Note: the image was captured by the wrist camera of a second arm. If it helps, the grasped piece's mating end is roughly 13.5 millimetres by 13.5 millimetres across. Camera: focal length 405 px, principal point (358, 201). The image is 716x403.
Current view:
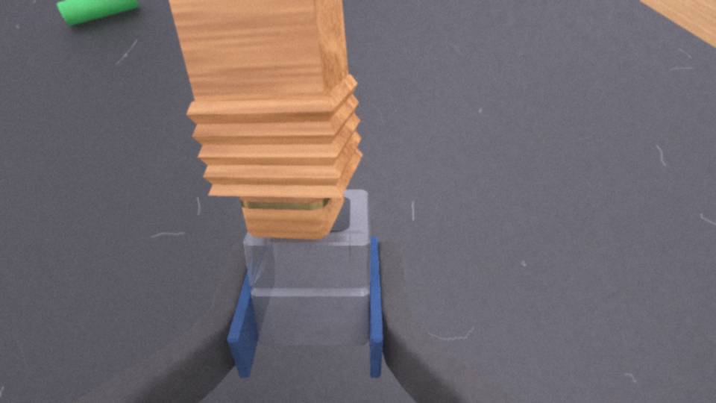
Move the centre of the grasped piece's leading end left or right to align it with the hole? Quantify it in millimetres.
right, 2.4 mm

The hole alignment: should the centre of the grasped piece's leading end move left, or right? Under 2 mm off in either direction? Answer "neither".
right
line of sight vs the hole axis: 62°
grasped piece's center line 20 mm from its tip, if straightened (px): (289, 96)
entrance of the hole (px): (312, 212)

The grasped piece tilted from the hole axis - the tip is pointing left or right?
right
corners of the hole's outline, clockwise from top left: (281, 196), (350, 196), (349, 232), (267, 232)
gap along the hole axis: 2.7 mm
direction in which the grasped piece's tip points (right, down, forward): [0.08, 0.89, 0.45]
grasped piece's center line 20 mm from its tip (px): (279, 97)

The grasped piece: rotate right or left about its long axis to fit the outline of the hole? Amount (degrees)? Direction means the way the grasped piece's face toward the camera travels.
right, 11°
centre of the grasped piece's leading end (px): (298, 217)

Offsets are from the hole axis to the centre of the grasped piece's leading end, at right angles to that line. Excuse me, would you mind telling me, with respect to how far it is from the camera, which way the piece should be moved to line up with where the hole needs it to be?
Farther from the camera

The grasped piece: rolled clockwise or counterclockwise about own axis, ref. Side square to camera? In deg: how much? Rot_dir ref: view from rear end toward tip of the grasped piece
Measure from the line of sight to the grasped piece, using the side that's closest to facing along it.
clockwise, 23°
